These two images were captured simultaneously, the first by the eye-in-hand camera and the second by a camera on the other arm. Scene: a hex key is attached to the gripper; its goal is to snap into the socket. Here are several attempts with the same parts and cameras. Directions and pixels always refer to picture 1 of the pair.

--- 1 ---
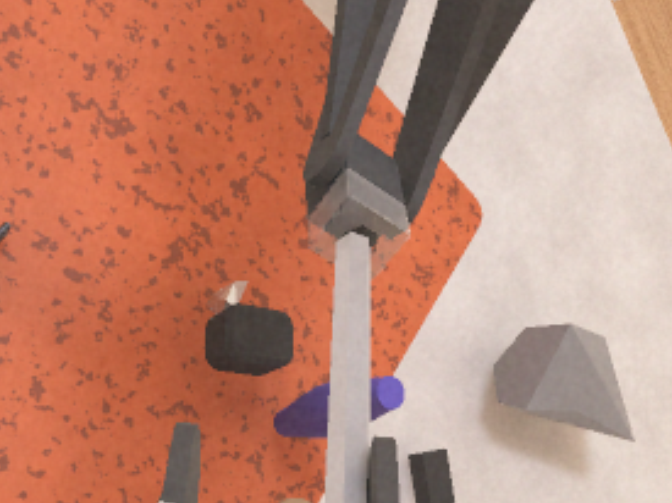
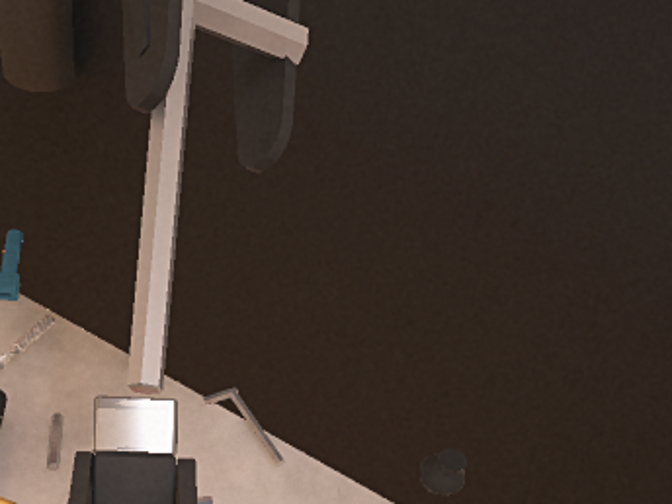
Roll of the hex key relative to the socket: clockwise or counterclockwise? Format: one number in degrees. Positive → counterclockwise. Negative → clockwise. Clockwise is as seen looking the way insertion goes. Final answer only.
+15

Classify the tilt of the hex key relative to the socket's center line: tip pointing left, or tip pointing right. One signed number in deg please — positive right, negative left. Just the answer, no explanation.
+5

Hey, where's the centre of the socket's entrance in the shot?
[360, 242]

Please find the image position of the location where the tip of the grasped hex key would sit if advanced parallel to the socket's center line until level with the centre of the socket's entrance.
[352, 238]

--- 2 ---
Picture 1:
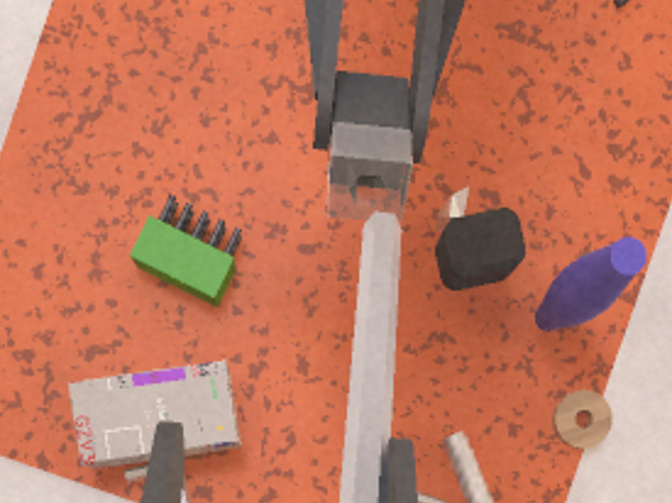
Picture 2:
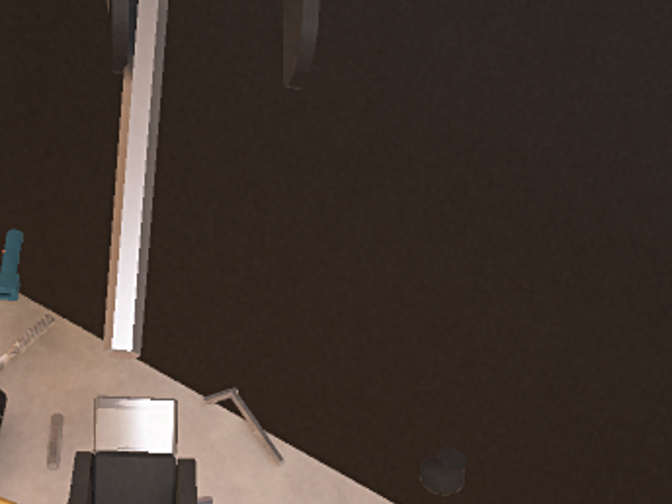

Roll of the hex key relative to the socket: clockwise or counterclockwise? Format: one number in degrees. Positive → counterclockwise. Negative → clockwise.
-1

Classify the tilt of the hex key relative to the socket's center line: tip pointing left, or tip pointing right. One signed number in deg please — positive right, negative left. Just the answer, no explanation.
+3

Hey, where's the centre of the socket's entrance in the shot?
[368, 190]

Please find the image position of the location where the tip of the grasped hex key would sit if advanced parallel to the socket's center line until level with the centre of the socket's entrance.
[382, 194]
